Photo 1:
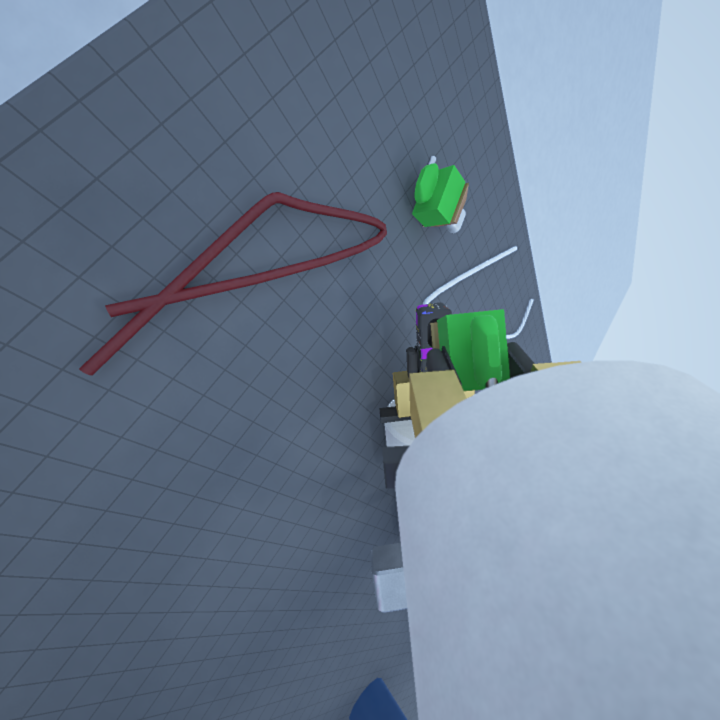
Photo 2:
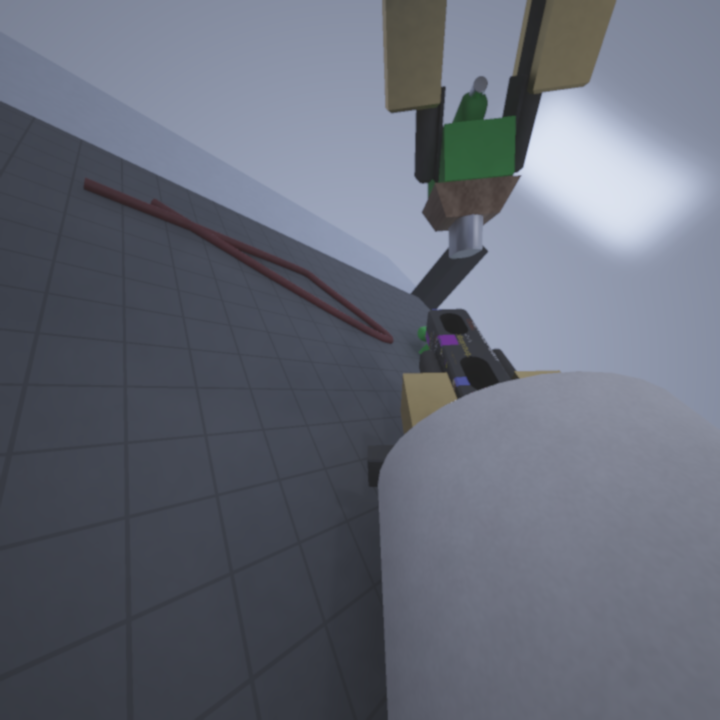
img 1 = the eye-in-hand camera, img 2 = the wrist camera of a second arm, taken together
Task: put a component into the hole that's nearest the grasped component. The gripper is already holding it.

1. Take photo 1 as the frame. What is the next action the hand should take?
Tilt the component's tail end 5.2° right and 26.5° down in the image, pivoting on its tip. Move the component 0.0021 m down in the image. Then slide it straight in.
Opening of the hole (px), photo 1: (435, 333)
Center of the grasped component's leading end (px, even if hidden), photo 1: (452, 351)
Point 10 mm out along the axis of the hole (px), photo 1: (440, 339)
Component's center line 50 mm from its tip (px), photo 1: (485, 350)
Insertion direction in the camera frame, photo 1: [-0.04, -0.47, 0.88]
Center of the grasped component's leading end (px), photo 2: (464, 253)
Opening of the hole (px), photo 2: (453, 323)
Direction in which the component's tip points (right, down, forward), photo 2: [0.07, 0.98, 0.17]
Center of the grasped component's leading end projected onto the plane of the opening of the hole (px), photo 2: (452, 321)
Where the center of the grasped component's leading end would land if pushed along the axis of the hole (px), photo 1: (435, 330)
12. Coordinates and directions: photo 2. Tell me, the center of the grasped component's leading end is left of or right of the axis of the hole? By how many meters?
Left, 0.0007 m
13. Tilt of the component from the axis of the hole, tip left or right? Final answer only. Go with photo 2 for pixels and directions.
Right
